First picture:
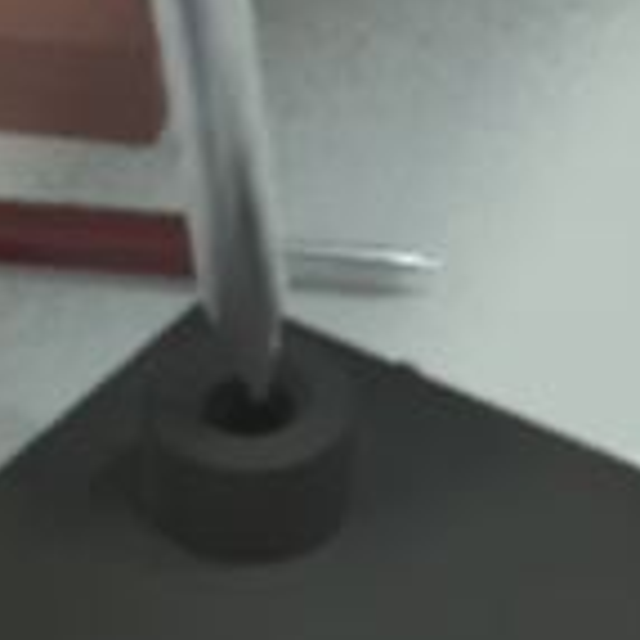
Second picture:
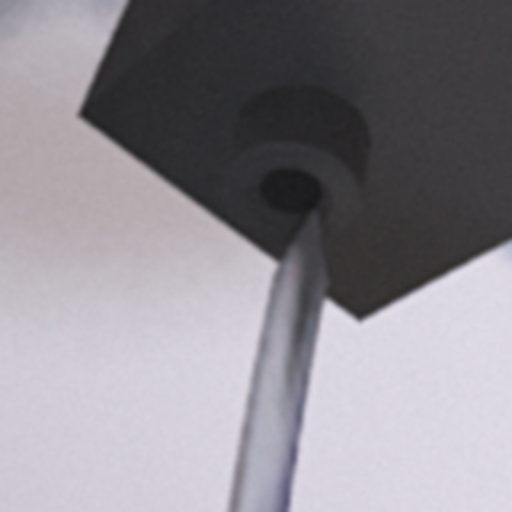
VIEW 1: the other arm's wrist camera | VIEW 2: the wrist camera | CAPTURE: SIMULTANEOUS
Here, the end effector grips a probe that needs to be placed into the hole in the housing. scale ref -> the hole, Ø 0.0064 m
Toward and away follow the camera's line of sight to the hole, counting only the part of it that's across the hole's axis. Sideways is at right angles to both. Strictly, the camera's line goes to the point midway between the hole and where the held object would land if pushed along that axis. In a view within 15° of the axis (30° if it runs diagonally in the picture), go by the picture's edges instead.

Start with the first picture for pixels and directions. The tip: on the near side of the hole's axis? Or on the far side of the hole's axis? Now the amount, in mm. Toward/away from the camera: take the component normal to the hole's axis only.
near side, 2.7 mm
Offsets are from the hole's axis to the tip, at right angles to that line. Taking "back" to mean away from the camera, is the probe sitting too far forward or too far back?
too far forward
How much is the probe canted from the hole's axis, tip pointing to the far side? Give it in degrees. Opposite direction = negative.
-2
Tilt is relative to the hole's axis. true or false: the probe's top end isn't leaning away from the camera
false
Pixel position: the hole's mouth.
(248, 393)
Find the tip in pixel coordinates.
(259, 396)
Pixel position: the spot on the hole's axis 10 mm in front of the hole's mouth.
(248, 269)
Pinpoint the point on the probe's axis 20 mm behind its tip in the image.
(219, 121)
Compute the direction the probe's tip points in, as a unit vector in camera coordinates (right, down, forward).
[0.14, 0.77, 0.63]
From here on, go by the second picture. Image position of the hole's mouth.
(289, 199)
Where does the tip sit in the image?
(314, 213)
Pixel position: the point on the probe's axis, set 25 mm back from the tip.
(267, 449)
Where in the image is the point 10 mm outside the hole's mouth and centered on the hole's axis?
(274, 277)
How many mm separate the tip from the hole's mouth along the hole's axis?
1.9 mm
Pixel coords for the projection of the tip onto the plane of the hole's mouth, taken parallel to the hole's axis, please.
(317, 199)
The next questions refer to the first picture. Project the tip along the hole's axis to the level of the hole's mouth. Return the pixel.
(259, 420)
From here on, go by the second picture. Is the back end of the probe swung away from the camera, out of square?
Yes
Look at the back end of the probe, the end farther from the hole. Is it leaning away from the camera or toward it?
Away
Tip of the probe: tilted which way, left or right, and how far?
2° to the right
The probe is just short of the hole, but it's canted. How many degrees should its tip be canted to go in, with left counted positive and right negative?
+2°
